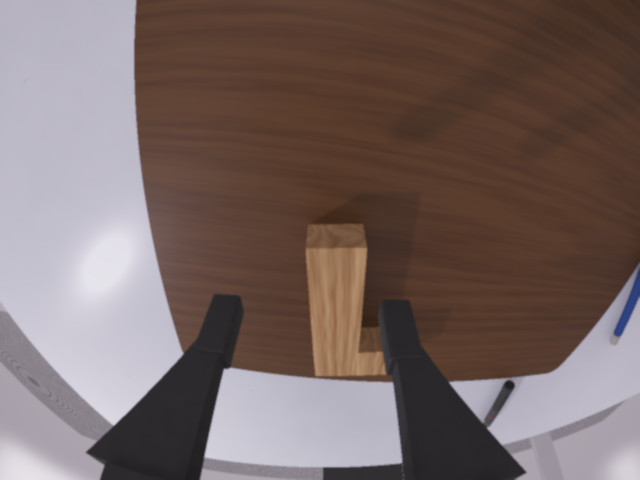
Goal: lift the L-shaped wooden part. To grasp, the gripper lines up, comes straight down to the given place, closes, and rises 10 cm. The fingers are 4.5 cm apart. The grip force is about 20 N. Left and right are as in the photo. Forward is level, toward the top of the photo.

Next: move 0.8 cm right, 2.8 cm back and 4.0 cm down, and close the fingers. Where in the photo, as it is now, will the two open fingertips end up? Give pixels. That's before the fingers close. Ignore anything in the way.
(286, 286) and (379, 288)

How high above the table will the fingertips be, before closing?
0.8 cm

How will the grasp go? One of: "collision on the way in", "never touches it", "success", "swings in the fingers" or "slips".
success

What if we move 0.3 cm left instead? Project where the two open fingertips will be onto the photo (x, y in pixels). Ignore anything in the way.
(233, 304) and (369, 308)

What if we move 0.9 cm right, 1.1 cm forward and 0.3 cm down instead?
(266, 275) and (409, 277)
